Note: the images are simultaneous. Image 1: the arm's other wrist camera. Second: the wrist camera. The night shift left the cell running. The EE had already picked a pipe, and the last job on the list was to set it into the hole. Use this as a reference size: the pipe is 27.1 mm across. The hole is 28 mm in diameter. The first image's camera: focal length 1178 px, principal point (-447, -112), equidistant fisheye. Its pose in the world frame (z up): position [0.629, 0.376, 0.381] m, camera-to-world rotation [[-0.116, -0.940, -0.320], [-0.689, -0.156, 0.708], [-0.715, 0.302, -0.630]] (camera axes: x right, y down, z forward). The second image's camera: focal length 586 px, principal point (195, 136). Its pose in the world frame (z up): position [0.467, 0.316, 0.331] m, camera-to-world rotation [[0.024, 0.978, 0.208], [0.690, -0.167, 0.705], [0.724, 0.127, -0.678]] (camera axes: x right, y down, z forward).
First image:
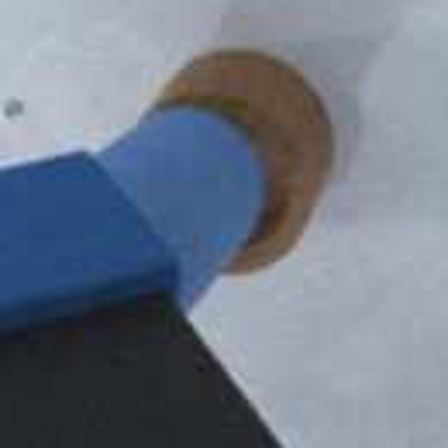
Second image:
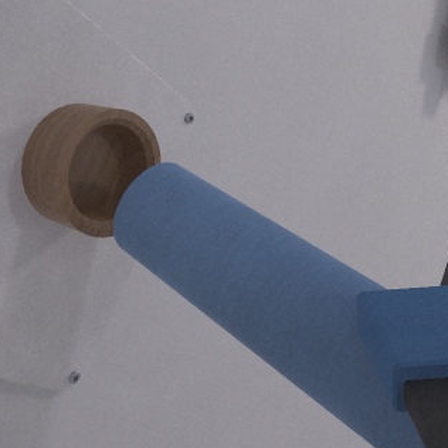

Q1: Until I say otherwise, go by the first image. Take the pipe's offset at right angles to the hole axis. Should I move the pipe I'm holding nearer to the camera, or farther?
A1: I should move it farther.
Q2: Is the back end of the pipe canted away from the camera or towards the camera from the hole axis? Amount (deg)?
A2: 14° towards
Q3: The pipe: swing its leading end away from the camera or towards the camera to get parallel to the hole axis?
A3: towards
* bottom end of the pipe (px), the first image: (184, 189)
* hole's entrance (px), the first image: (213, 188)
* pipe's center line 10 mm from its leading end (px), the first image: (167, 206)
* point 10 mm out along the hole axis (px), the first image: (196, 218)
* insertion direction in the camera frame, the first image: [0.72, -0.30, 0.63]
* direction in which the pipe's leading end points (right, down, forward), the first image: [0.72, -0.04, 0.69]
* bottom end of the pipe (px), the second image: (153, 208)
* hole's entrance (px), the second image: (113, 173)
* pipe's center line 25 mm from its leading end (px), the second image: (220, 254)
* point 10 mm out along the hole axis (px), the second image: (136, 180)
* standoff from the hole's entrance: 13.9 mm
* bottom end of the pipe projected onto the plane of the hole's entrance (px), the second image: (120, 197)
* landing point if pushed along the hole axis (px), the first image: (210, 148)
